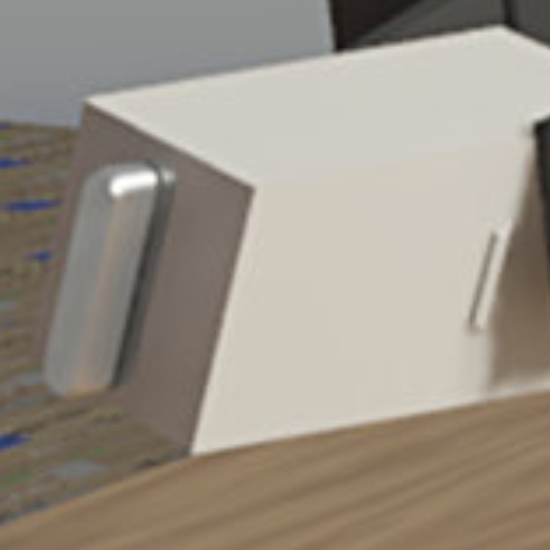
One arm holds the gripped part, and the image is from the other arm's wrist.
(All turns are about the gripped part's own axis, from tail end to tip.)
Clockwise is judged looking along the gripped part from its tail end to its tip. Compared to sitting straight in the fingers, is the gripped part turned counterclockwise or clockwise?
counterclockwise
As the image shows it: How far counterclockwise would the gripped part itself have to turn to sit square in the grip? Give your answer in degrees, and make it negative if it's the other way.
16.1
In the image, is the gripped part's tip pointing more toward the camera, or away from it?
toward
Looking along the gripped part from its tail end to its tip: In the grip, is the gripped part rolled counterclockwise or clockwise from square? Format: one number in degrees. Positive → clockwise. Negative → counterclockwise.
-16.1
